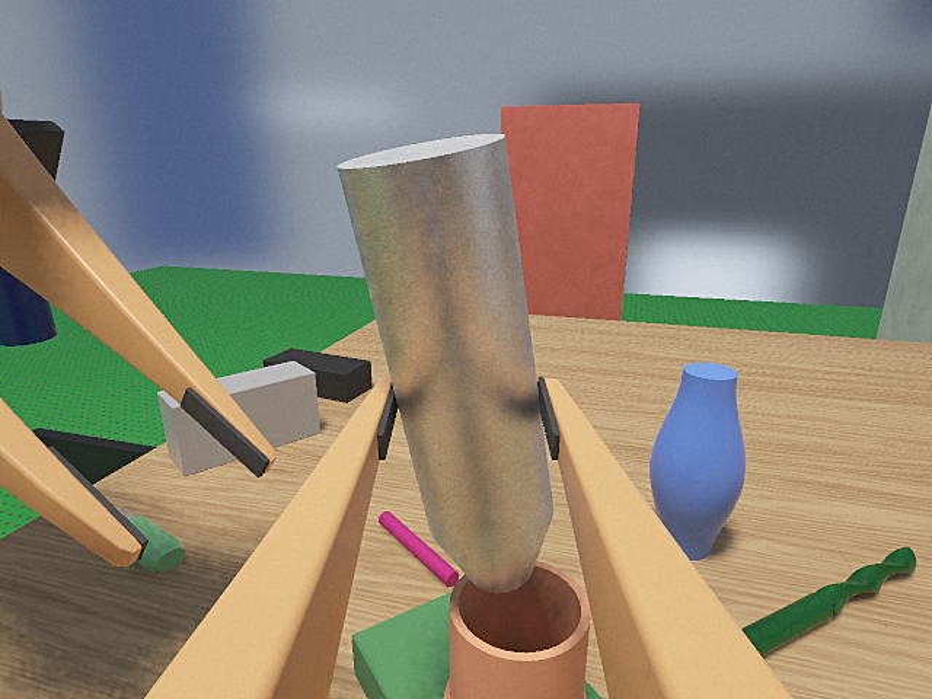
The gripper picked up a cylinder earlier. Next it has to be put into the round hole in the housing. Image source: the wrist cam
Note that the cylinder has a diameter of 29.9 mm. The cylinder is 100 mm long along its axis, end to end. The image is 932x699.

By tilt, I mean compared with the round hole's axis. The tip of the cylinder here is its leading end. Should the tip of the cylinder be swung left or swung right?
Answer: It should be swung left.
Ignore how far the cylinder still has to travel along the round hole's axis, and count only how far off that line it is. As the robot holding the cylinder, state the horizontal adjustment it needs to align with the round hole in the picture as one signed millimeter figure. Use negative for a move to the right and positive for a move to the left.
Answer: -4.8 mm
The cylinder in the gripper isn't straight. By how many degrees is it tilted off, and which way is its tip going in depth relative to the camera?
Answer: 7.7°, tip away from the camera
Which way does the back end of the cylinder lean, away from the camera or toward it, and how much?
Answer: Toward the camera, 7.7 degrees.
